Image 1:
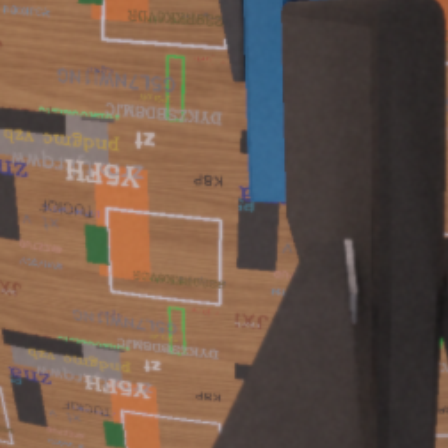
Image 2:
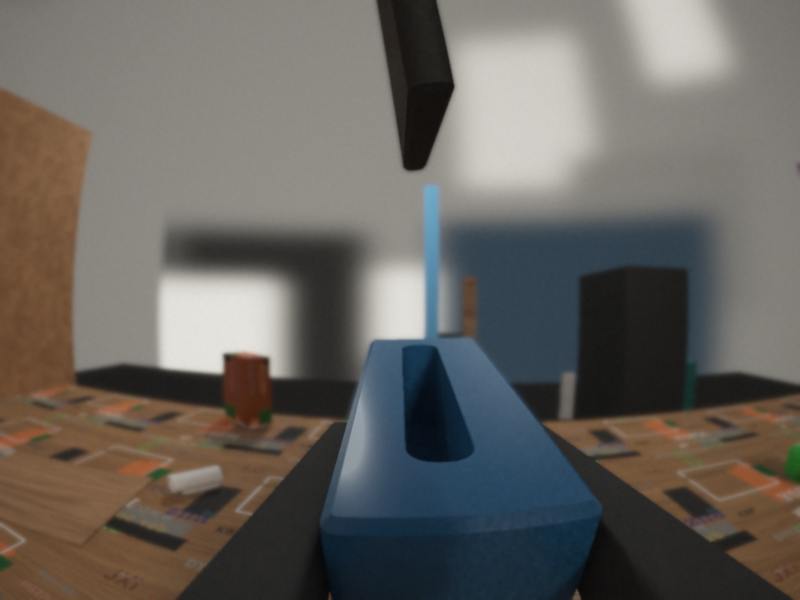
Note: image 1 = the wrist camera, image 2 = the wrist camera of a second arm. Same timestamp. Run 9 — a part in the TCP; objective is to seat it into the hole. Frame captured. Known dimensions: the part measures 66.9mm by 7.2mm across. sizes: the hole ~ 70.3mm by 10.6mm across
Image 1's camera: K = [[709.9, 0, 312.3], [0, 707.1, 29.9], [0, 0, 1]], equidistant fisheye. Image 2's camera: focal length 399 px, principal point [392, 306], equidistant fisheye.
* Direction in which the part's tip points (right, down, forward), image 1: [-0.12, -0.03, 0.99]
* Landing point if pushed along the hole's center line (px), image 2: [423, 378]
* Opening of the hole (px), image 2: [426, 382]

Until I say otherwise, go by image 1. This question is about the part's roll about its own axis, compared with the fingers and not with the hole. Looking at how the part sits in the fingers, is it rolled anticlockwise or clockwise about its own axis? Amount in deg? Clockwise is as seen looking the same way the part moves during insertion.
0°

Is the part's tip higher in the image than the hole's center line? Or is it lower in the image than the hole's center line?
Lower
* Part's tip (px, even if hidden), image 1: [295, 114]
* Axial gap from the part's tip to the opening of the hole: 53 mm

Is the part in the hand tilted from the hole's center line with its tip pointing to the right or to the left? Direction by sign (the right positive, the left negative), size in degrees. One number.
-7
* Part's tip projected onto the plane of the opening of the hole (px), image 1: [300, 92]
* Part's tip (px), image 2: [421, 145]
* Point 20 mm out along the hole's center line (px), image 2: [427, 294]
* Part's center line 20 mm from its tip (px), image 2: [408, 66]
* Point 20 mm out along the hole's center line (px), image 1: [296, 92]
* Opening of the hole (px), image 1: [298, 85]
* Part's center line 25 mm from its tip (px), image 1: [304, 128]

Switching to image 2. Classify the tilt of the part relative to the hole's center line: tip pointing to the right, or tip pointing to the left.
Right

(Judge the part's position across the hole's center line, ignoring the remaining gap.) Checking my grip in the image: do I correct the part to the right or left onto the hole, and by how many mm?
Right, 1 mm

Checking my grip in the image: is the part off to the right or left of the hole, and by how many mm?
Left, 1 mm
